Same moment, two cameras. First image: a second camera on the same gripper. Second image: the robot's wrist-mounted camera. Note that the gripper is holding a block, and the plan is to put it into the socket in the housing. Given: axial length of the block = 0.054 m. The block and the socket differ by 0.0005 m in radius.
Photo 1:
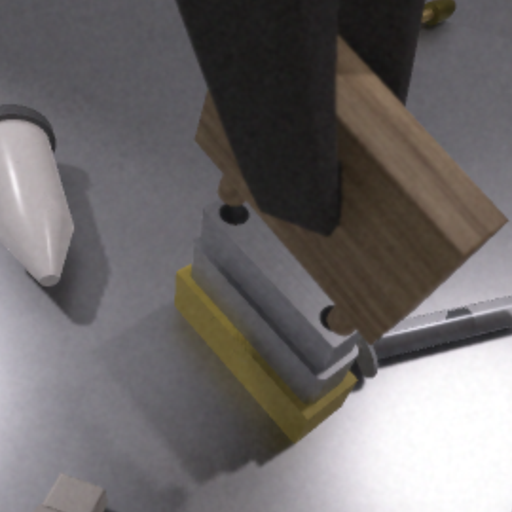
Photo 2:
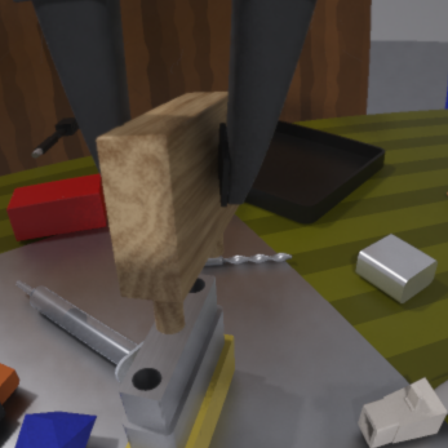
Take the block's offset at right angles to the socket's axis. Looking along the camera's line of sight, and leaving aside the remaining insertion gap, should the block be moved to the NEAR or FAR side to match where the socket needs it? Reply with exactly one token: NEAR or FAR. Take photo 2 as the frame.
NEAR
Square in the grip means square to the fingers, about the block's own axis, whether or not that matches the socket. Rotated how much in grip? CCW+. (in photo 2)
-17.6°
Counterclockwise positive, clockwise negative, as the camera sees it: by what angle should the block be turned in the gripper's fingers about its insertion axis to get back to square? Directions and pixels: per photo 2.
17.6°
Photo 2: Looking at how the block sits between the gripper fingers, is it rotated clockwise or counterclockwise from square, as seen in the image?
Clockwise
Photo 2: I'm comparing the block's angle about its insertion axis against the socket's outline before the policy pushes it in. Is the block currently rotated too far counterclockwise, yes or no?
Yes.
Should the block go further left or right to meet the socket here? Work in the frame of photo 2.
left
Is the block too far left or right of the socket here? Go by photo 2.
right
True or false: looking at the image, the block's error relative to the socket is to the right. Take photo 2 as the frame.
True
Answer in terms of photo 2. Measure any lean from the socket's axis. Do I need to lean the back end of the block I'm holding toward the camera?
Yes.
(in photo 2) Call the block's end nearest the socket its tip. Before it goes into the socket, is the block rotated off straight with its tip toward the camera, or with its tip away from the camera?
It's rotated with its tip toward the camera.
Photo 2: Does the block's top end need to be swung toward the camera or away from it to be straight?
The top end needs to be swung toward the camera.
